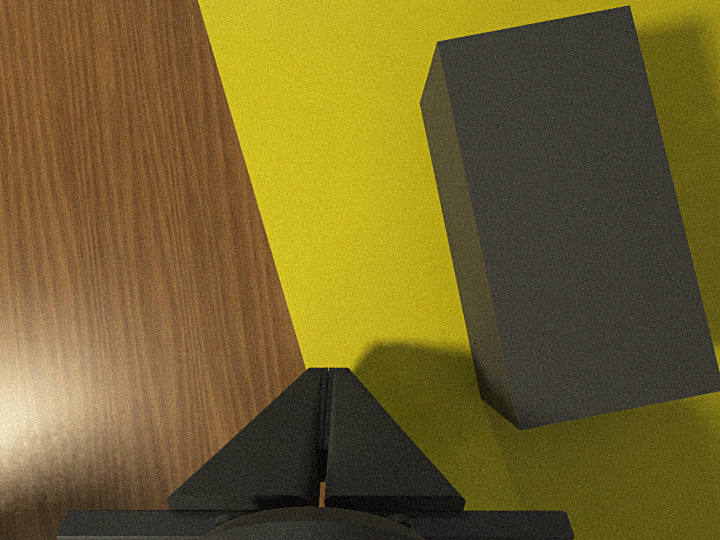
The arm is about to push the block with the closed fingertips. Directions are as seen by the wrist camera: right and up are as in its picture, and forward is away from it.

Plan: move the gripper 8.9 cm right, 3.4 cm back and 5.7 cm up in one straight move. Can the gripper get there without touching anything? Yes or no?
No

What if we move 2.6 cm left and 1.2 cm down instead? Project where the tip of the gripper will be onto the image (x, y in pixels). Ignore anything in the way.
[243, 423]

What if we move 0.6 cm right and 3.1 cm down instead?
[351, 487]
